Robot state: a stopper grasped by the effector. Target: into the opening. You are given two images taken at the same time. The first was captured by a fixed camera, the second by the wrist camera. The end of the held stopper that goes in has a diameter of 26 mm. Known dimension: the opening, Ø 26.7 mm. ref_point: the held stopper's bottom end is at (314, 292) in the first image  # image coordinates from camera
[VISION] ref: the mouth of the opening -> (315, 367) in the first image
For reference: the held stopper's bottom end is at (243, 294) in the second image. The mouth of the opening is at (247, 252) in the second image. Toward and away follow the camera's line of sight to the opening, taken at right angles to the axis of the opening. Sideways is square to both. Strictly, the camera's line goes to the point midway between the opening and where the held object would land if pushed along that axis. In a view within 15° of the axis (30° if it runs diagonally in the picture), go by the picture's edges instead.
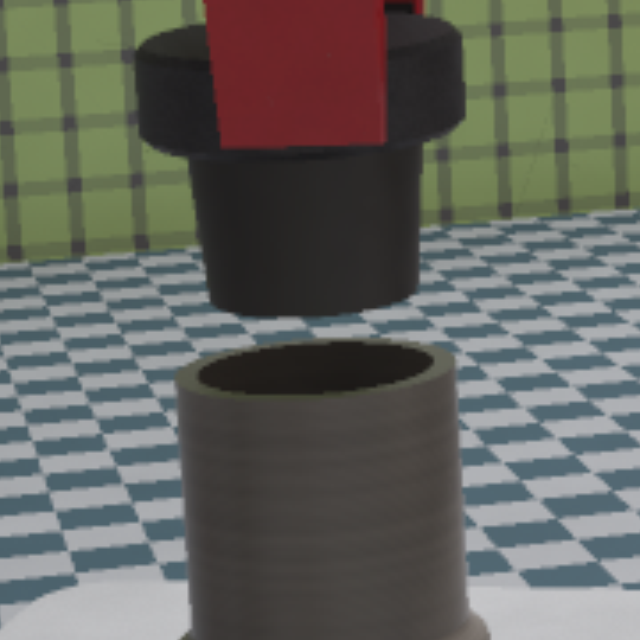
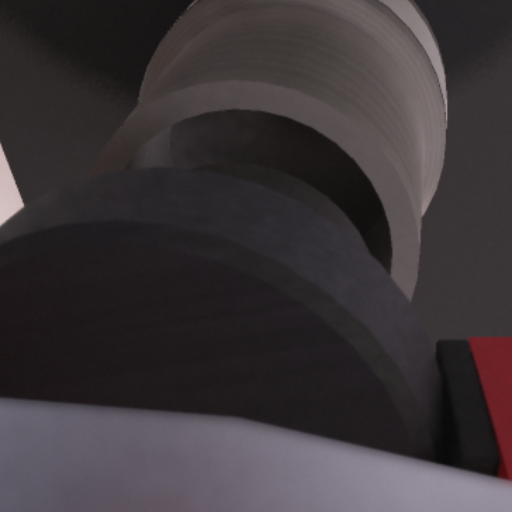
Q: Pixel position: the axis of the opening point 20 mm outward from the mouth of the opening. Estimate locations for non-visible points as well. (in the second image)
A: (208, 356)

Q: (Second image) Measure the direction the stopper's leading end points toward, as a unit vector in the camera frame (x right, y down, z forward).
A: [0.13, -0.52, 0.84]

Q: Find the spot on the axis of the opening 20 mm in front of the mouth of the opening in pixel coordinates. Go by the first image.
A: (305, 192)

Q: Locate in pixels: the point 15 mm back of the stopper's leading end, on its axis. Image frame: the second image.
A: (204, 381)

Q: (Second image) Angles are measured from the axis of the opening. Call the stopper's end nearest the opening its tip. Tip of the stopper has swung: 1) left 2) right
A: 2

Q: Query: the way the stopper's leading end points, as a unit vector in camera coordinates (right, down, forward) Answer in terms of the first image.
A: [0.05, 0.98, 0.19]

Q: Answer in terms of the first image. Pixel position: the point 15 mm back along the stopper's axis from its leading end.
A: (305, 161)

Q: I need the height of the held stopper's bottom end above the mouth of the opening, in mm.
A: 8.4 mm

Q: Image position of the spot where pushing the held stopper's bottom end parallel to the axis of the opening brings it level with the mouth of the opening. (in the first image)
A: (318, 365)

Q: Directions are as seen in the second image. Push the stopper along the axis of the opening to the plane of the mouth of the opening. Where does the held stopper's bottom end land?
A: (257, 255)

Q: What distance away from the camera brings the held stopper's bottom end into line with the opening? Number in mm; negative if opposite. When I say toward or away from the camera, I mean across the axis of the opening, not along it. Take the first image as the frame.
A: -0.9

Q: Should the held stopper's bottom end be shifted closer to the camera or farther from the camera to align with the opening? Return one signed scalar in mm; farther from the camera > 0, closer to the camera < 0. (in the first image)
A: -0.9
